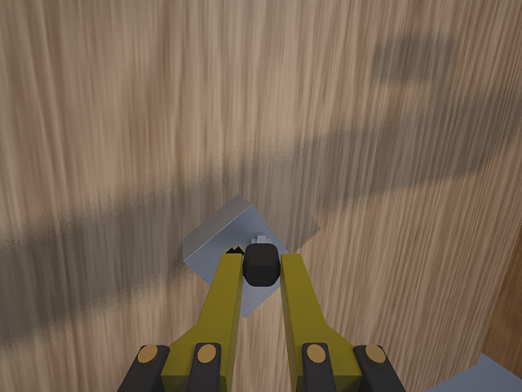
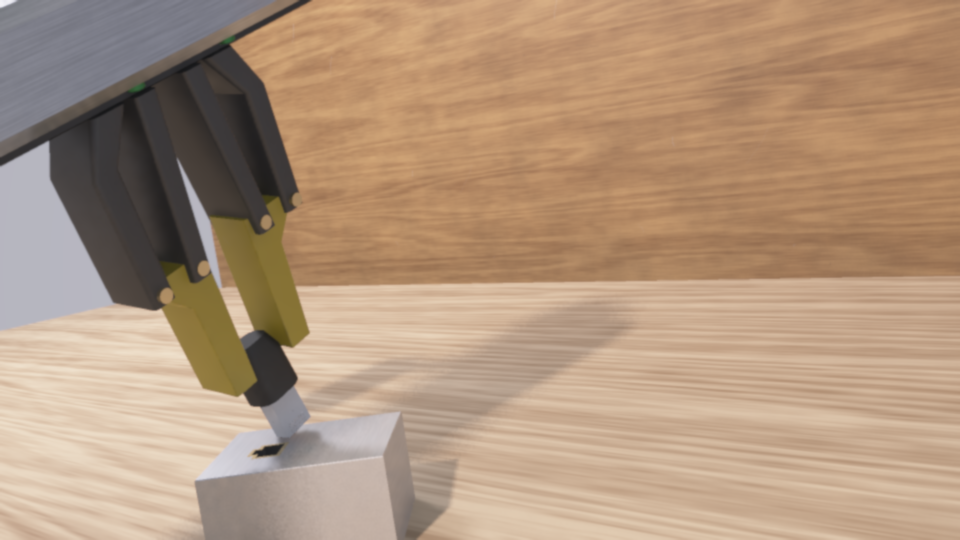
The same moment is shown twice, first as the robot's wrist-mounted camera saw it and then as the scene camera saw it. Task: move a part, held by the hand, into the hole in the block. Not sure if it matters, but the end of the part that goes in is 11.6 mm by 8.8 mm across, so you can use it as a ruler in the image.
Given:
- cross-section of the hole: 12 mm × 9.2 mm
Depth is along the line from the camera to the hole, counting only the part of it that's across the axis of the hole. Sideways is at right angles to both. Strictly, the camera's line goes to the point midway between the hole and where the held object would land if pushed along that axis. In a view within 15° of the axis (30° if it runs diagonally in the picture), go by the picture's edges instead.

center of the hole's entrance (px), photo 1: (234, 256)
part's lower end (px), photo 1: (261, 244)
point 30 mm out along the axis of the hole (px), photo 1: (249, 285)
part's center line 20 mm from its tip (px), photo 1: (261, 259)
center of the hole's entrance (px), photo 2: (270, 450)
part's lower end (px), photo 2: (294, 427)
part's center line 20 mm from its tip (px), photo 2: (267, 380)
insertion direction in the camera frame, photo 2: [0.14, 0.98, 0.13]
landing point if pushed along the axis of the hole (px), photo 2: (295, 433)
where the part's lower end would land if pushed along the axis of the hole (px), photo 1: (260, 242)
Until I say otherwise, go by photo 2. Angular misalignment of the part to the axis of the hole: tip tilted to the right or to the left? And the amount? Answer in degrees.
17.3 degrees right
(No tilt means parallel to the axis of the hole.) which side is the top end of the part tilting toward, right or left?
left
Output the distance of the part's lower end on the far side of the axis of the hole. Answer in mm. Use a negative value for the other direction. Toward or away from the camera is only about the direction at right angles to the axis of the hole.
15.3
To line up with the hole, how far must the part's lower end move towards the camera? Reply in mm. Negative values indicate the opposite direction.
15.3
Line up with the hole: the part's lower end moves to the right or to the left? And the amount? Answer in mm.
9.0 mm left
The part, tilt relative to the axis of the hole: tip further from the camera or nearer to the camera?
further
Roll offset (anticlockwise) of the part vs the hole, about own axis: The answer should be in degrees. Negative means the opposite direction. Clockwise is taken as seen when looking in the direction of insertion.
-36.1
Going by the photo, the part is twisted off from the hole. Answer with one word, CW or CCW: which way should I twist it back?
CCW
